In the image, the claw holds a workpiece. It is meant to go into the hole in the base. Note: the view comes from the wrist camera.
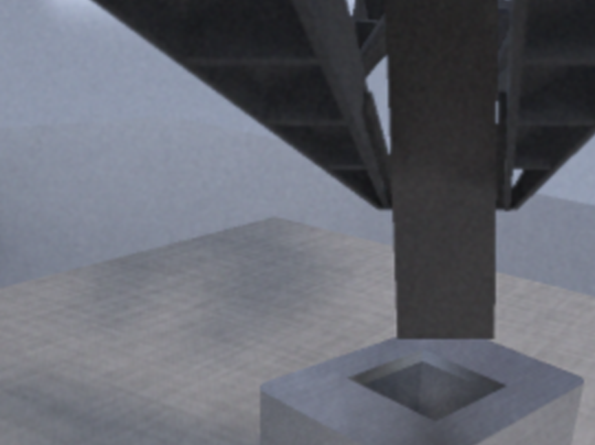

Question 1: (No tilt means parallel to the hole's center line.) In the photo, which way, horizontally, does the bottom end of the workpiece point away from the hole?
Right
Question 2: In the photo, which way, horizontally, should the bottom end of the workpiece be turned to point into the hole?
Left
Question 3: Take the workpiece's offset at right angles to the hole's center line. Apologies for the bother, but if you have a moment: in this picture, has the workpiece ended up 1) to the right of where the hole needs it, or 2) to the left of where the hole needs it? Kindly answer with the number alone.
1
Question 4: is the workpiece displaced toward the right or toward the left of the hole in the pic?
toward the right
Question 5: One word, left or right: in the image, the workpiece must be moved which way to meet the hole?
left
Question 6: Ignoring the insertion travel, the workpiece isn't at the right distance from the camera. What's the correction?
Bring it closer to the camera.
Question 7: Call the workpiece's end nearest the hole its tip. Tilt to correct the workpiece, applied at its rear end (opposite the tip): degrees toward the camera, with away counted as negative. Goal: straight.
5°
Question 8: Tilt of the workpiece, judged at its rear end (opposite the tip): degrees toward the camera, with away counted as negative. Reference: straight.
-5°
